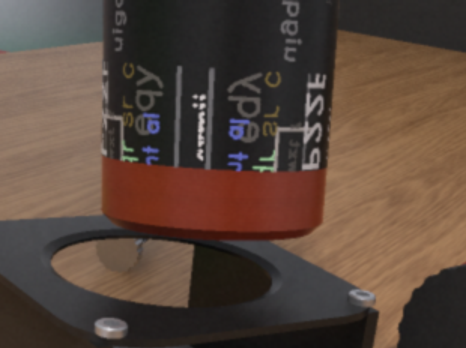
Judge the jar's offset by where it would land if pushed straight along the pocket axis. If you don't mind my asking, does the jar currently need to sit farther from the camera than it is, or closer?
farther
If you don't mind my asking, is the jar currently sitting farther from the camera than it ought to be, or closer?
closer
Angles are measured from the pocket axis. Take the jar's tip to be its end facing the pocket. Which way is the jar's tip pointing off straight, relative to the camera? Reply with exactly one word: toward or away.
toward
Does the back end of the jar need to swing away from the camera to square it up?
No
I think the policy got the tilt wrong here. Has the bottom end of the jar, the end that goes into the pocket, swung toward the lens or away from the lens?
toward
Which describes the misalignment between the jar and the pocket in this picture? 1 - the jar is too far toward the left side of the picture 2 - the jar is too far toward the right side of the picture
2
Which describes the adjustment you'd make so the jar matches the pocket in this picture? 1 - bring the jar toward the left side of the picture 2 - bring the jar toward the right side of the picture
1
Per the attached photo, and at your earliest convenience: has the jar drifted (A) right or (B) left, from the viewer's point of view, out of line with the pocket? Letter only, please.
A
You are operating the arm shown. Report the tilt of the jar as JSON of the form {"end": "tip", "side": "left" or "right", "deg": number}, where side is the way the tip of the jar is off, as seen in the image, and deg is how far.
{"end": "tip", "side": "right", "deg": 4}
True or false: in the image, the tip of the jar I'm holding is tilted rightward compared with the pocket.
True
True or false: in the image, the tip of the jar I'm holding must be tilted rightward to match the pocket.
False
